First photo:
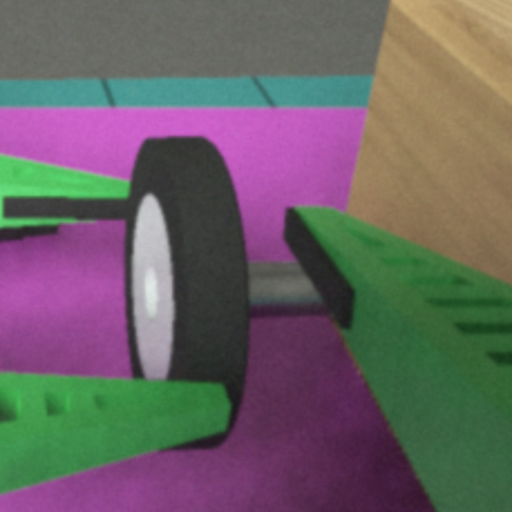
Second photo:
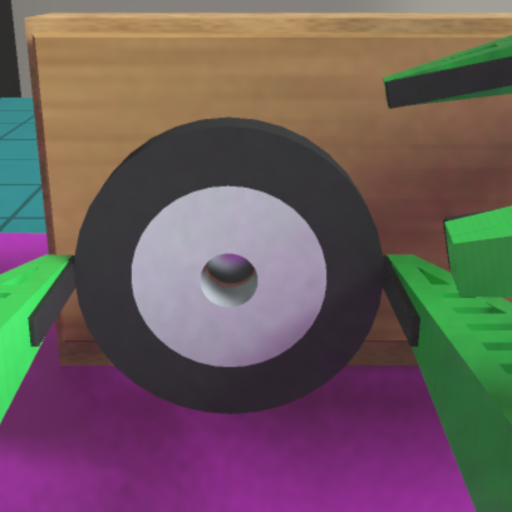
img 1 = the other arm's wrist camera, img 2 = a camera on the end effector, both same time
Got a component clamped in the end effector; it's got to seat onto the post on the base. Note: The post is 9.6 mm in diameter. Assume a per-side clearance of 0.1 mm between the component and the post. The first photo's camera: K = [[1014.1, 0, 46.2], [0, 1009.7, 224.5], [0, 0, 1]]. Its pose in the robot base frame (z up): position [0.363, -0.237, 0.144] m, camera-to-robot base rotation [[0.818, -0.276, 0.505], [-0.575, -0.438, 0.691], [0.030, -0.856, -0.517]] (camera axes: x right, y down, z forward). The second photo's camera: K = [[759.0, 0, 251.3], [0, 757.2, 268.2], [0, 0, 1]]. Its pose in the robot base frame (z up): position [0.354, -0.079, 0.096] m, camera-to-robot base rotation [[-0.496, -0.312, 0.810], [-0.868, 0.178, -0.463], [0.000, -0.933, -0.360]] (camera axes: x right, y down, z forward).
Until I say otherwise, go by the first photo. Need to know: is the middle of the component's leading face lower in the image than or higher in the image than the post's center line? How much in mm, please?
0.1 mm higher
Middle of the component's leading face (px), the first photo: (205, 290)
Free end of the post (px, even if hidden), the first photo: (213, 291)
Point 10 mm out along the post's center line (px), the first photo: (155, 292)
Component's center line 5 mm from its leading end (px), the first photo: (176, 291)
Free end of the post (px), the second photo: (230, 259)
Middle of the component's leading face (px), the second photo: (230, 261)
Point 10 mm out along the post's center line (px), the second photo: (229, 279)
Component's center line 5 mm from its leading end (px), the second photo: (229, 271)
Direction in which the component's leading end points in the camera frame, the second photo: [0.00, -0.36, 0.93]
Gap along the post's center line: 1.4 mm
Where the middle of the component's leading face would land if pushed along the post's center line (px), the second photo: (230, 258)
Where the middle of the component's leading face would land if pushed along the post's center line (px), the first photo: (213, 290)
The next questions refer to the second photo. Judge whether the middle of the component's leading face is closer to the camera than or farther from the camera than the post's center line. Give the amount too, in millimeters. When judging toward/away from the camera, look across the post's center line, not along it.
0.1 mm closer
